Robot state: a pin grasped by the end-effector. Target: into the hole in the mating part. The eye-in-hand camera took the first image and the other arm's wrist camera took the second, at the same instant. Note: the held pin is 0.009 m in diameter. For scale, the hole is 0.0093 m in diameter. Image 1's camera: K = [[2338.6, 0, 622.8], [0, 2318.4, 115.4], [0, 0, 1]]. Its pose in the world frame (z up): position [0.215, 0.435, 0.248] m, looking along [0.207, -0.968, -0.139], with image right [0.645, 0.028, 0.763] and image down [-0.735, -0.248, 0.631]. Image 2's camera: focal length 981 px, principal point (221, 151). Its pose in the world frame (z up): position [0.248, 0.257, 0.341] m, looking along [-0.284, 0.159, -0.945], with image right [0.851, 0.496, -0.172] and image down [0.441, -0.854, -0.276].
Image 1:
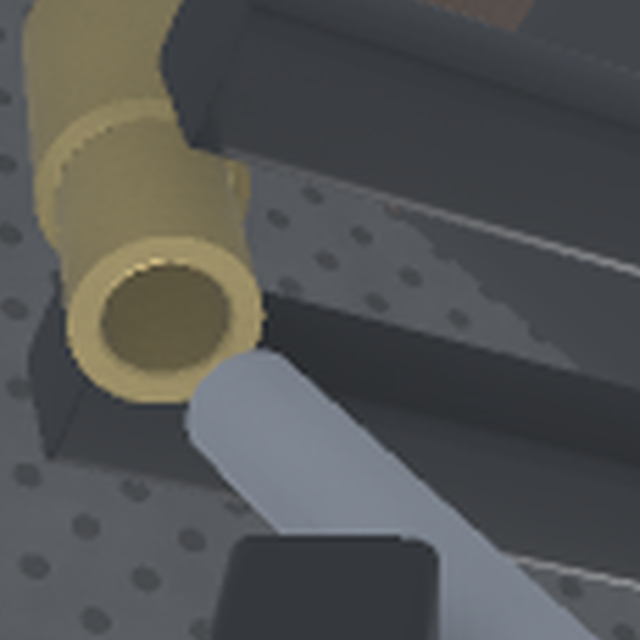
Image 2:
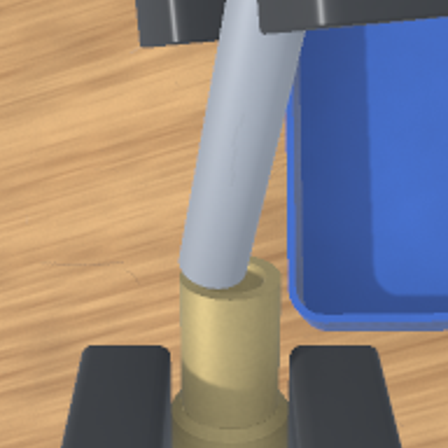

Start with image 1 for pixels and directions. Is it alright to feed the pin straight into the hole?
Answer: Not yet. Swing the pin's back end 20° left, pivoting on its tip. Move the pin 4.2 mm left and 5.4 mm toward the camera. Then slide it straight in.
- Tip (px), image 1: (243, 405)
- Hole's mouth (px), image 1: (166, 321)
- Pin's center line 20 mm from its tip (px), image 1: (382, 538)
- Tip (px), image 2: (212, 263)
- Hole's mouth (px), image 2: (230, 275)
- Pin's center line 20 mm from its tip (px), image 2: (238, 143)
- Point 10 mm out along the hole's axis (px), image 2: (230, 209)
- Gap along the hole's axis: 5.1 mm
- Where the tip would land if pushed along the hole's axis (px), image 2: (213, 298)
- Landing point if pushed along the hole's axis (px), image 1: (235, 370)
